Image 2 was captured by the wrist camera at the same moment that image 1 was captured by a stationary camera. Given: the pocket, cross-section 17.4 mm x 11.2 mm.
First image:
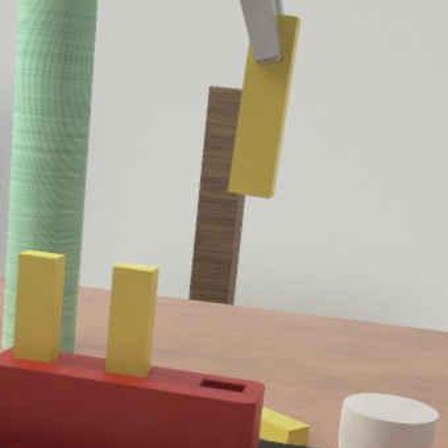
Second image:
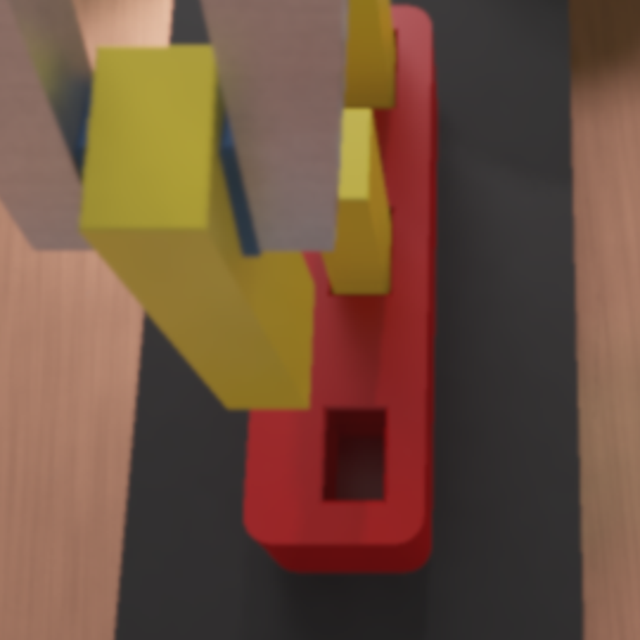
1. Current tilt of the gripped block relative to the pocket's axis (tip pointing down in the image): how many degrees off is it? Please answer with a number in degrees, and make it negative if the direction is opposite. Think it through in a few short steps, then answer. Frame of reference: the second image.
Tip at [272, 346]
50 mm back along its center line: [191, 208]
If it were straight, that would be at [193, 188]
The difference has a component of 19.4 px down in the image
At about 9.83 px/mm, that's 19.4 / 9.83 = 2.0 mm
Its back end leans asin(2.0 / 50) = 2° that way, so its tip points up in the image
So: -2
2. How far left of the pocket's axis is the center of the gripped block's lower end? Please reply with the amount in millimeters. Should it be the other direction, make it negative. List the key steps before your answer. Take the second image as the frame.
Tip at [272, 346], pocket at [354, 453]
Gap along the axis ≈ 78.0 mm
Pushed straight in, it lands at [335, 473]
Its miss has a component of 18.3 px left
Scale that way ≈ 5.46 px/mm
Offset = 18.3 / 5.46 = 3.4 mm
So: +3.4
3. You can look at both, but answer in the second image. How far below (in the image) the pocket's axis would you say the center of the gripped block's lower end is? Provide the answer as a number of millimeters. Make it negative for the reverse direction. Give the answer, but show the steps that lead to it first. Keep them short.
Tip at [272, 346], pocket at [354, 453]
Gap along the axis ≈ 78.0 mm
Pushed straight in, it lands at [335, 473]
Its miss has a component of 20.0 px down in the image
Scale that way ≈ 5.39 px/mm
Offset = 20.0 / 5.39 = 3.7 mm
So: +3.7
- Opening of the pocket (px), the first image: [222, 385]
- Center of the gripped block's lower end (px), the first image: [251, 194]
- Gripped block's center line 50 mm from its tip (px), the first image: [270, 61]
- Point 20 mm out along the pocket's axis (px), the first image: [227, 337]
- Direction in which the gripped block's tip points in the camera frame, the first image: [-0.14, 0.96, 0.23]
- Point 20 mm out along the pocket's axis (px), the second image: [343, 427]
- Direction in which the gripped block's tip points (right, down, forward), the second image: [0.00, 0.31, 0.95]
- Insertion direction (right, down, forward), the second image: [0.00, 0.35, 0.94]
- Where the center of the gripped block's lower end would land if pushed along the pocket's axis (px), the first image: [229, 388]
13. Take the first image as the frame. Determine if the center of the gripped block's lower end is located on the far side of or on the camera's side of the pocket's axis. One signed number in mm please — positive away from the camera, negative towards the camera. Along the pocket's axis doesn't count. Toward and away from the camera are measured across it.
-3.9
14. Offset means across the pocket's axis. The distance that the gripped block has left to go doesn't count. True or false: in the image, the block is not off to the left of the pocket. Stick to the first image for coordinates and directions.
True
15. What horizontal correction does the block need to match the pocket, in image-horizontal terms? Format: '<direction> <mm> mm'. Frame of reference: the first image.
left 3.2 mm
